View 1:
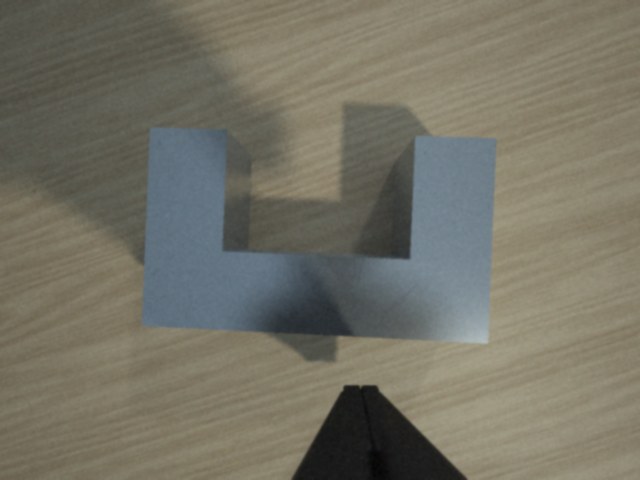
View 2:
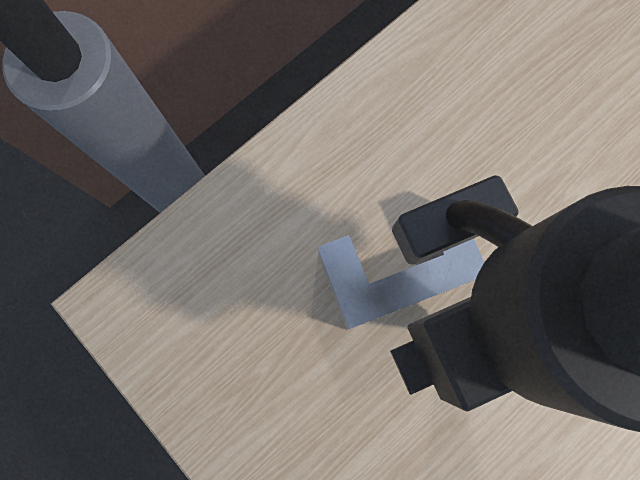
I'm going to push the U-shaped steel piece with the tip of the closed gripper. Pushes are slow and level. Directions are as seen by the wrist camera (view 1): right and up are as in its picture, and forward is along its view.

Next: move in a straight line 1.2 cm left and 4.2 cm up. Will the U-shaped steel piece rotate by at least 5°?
No.
